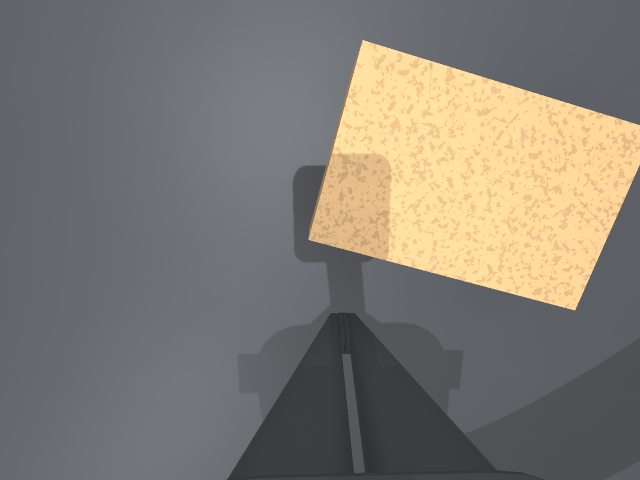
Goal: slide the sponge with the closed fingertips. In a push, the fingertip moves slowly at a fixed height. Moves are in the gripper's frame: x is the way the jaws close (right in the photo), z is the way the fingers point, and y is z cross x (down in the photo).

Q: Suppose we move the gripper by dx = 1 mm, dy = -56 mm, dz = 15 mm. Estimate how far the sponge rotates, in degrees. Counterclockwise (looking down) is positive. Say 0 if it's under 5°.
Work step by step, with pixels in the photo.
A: The push goes from (342, 318) to (345, 172).
In the photo, it goes mostly up.
The center of mass is at (460, 184).
The push's line passes left of the center of mass.
Pushing up, left of the center of mass, turns it clockwise.
Answer: -23

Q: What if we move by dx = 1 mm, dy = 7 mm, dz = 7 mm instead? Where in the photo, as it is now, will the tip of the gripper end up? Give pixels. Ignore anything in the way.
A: (343, 320)
